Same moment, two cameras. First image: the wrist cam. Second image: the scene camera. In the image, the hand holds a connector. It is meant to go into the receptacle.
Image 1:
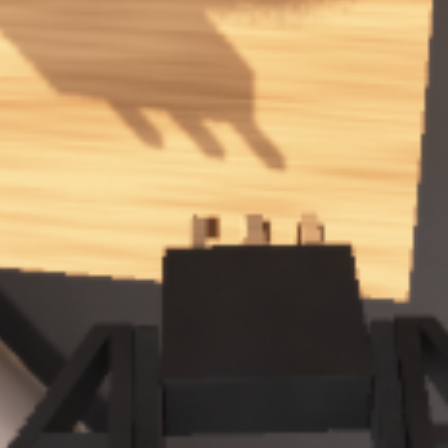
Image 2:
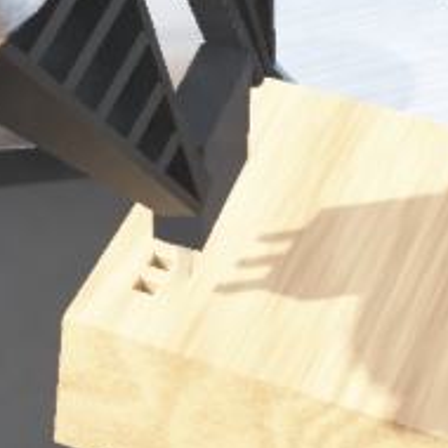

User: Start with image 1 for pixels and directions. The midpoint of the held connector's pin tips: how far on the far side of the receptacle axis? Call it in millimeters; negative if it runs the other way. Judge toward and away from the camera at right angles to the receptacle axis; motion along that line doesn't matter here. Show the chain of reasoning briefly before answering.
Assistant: Image 1: leading end at (253, 221), receptacle at (256, 232)
Image 2: leading end at (199, 243), receptacle at (162, 261)
Let g be the gap along the axis, d the offset away from image 1's camera, and s the offset to the right in image 1
s ≈ -0.5 mm
In image 1 it looks -0.9 mm out along the axis: 0.57 g + 0.82 d = -0.9
In image 2 it looks 4.2 mm across the axis (right is positive): -0.89 d - 0.45 s = 4.2
Solving: g = 4.8 mm, d = -4.5 mm
=> -4.5
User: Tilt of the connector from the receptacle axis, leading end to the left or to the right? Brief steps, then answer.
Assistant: Leading end at (253, 221)
20 mm back along its center line: (264, 362)
If it were straight, that would be at (221, 358)
The difference has a component of 43.2 px to the right
At about 12.48 px/mm, that's 43.2 / 12.48 = 3.5 mm
Its tail end leans asin(3.5 / 20) = 10° that way, so its leading end points to the left
=> left
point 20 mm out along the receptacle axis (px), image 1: (226, 362)
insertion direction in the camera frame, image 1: [0.13, -0.56, 0.82]
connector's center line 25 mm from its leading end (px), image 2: (202, 94)
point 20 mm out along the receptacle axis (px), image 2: (175, 130)
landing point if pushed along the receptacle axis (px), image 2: (196, 273)
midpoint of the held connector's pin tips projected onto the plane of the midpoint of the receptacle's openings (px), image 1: (260, 194)
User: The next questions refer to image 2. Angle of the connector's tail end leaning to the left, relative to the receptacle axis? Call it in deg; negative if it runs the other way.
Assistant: 4
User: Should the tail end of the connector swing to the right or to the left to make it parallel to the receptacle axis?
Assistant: right
